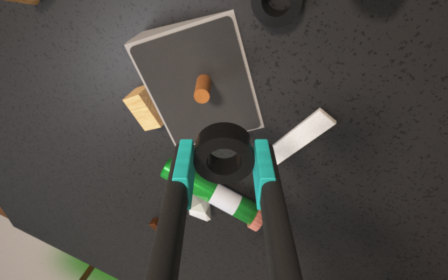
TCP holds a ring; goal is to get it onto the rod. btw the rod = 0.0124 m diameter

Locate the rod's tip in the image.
[201, 96]

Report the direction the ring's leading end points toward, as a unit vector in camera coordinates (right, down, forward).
[0.00, -0.60, 0.80]

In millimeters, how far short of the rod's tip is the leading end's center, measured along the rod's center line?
64.3 mm

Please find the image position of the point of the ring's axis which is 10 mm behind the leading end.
[224, 156]

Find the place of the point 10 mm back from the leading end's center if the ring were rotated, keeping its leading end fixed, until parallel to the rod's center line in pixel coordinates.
[223, 156]

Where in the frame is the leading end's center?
[224, 145]

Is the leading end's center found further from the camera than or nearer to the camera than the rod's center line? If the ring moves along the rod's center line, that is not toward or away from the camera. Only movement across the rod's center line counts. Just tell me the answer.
Nearer

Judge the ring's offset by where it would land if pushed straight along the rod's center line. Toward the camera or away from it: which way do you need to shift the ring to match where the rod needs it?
Away

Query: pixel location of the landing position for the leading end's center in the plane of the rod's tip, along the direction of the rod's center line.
[224, 96]

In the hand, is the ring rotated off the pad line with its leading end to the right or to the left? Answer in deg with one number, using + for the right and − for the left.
0

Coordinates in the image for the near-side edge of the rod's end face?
[202, 89]
